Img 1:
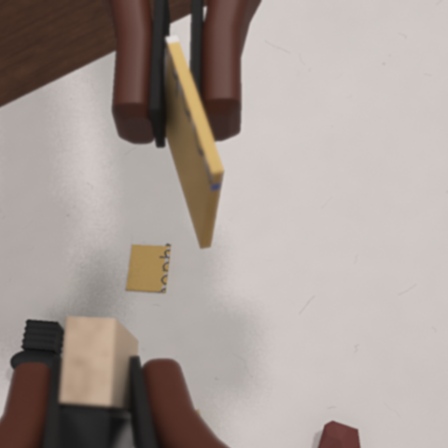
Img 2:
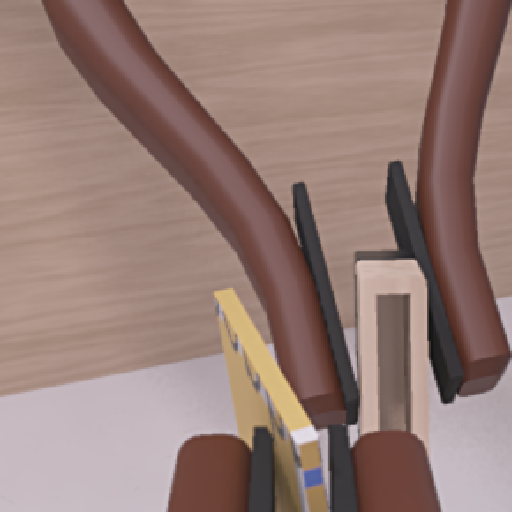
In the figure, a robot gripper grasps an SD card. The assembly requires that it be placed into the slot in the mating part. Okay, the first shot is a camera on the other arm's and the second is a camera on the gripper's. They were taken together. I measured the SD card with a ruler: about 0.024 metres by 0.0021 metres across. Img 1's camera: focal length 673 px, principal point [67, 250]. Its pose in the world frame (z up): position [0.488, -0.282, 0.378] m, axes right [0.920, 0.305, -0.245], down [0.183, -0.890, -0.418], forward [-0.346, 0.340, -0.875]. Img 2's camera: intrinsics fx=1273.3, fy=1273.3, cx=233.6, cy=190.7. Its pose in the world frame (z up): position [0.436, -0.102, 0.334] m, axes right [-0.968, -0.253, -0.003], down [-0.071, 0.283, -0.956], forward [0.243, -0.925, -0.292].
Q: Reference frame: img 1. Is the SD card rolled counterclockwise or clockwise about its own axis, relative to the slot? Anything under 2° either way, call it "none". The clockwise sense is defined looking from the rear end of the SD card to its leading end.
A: Counterclockwise
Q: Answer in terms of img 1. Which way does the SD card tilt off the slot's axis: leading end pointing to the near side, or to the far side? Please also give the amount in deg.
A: 16° to the near side
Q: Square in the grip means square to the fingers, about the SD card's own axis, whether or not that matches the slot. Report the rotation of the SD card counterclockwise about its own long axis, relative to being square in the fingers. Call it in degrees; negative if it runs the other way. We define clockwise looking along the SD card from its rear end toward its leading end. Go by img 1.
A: 6
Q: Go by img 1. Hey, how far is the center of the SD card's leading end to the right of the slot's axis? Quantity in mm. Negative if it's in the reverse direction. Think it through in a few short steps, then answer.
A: Leading end at [211, 213], slot at [105, 329]
Gap along the axis ≈ 20.1 mm
Pushed straight in, it lands at [208, 328]
Its miss has a component of 102.5 px right
Scale that way ≈ 5.74 px/mm
Offset = 102.5 / 5.74 = 17.9 mm
Answer: 17.9
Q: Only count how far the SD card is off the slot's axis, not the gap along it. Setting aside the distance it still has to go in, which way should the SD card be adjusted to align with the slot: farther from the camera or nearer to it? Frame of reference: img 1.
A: Farther
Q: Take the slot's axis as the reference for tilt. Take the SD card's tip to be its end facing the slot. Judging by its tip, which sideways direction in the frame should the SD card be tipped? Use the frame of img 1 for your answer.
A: Left
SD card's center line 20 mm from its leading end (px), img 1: [183, 127]
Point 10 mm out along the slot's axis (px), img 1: [109, 276]
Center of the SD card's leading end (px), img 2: [238, 383]
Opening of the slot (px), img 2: [395, 395]
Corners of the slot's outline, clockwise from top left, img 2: [376, 295], [410, 294], [413, 493], [381, 494]
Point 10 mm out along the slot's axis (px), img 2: [400, 418]
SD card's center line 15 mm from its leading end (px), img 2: [274, 453]
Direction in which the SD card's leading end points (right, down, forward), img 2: [-0.24, -0.33, 0.91]
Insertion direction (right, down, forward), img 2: [0.06, -0.11, 0.99]
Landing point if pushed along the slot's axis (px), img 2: [247, 342]
